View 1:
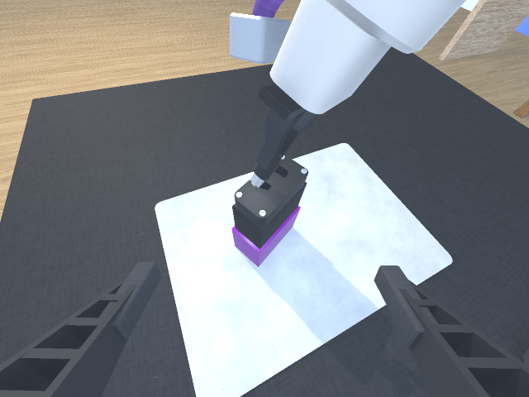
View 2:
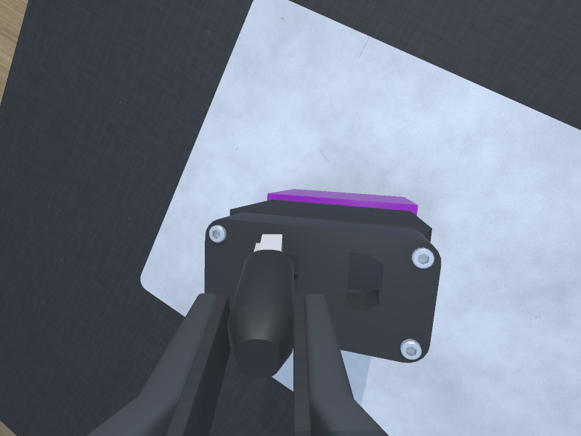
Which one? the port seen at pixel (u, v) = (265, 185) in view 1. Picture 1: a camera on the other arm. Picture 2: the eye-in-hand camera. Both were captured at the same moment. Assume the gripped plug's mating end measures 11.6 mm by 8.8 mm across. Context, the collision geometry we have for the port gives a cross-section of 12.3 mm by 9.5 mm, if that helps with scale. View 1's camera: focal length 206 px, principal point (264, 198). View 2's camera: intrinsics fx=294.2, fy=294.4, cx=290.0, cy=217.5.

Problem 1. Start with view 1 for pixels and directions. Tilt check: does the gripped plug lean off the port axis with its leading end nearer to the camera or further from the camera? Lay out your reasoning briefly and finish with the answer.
Leading end at (256, 182)
20 mm back along its center line: (263, 170)
If it were straight, that would be at (256, 169)
The difference has a component of 0.8 px further from the camera
At about 0.84 px/mm, that's 0.8 / 0.84 = 1.0 mm
Its rear end leans asin(1.0 / 20) = 3° that way, so its leading end points nearer to the camera
Answer: Nearer
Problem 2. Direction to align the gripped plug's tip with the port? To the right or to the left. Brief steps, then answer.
Leading end at (256, 182), port at (265, 185)
Gap along the axis ≈ 2.3 mm
Pushed straight in, it lands at (255, 183)
Its miss has a component of 9.2 px to the left
Scale that way ≈ 0.98 px/mm
Offset = 9.2 / 0.98 = 9.4 mm
Answer: Right
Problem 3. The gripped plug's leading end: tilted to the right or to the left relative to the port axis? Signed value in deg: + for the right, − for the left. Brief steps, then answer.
Leading end at (256, 182)
20 mm back along its center line: (263, 170)
If it were straight, that would be at (256, 169)
The difference has a component of 7.5 px to the right
At about 1.08 px/mm, that's 7.5 / 1.08 = 6.9 mm
Its rear end leans asin(6.9 / 20) = 20° that way, so its leading end points to the left
Answer: -20
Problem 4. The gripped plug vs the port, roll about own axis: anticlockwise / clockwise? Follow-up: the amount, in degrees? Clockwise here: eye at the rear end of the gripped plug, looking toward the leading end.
1° anticlockwise
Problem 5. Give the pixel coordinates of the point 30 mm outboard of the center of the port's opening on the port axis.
(267, 165)
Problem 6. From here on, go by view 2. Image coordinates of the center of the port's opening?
(288, 271)
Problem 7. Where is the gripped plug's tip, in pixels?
(272, 249)
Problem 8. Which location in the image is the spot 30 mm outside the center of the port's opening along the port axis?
(256, 309)
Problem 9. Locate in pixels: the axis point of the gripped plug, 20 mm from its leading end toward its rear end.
(267, 285)
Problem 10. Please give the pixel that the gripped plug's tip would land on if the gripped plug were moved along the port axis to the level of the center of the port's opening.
(274, 247)
